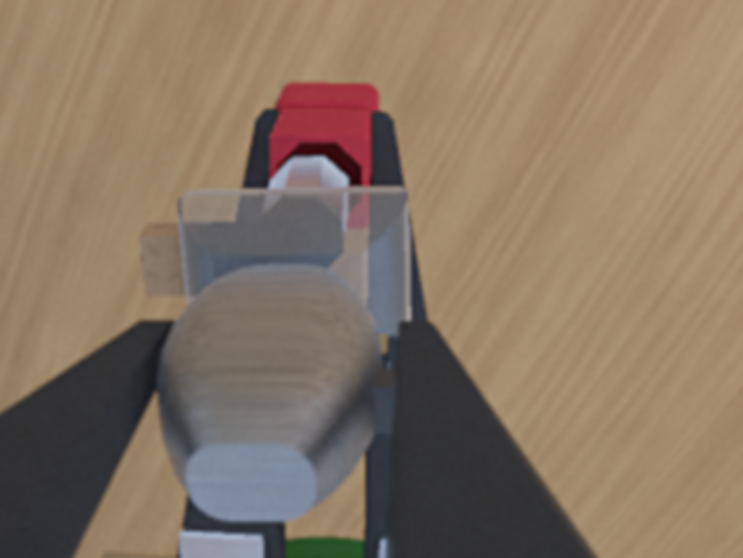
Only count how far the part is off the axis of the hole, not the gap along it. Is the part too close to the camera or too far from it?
Too far

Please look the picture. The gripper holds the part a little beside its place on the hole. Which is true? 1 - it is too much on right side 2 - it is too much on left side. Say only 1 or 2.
2

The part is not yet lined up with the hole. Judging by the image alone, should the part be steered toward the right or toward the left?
Toward the right

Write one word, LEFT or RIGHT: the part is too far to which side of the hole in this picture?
LEFT
